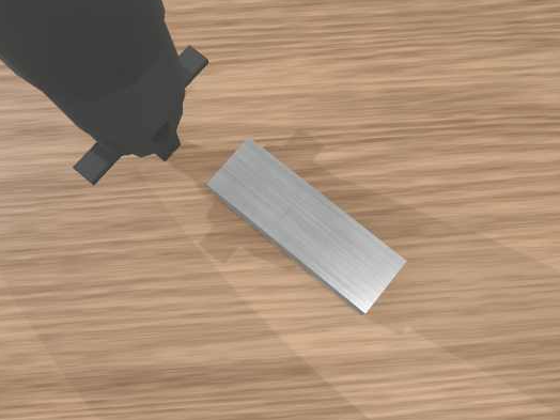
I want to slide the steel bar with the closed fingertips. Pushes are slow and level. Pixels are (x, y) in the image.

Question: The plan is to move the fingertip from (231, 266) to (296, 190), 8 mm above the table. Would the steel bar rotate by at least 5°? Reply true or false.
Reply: true
